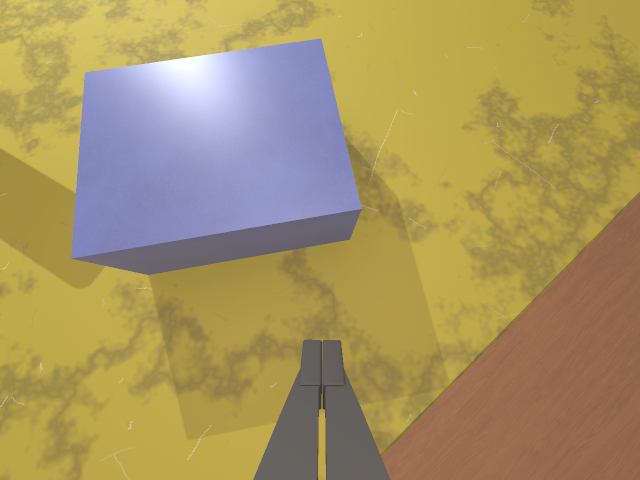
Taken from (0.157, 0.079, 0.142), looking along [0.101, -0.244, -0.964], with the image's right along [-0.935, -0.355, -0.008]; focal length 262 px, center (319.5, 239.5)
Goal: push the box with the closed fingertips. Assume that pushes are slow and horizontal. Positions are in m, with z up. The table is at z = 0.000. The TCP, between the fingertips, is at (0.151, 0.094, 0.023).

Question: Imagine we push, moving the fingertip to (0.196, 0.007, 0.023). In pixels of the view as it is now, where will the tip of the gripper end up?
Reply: (301, 150)

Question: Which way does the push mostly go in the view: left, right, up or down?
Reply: up

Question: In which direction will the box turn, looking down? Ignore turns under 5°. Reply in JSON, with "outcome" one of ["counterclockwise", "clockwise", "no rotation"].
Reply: {"outcome": "counterclockwise"}

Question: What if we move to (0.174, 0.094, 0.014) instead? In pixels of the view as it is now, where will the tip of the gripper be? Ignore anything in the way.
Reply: (277, 329)
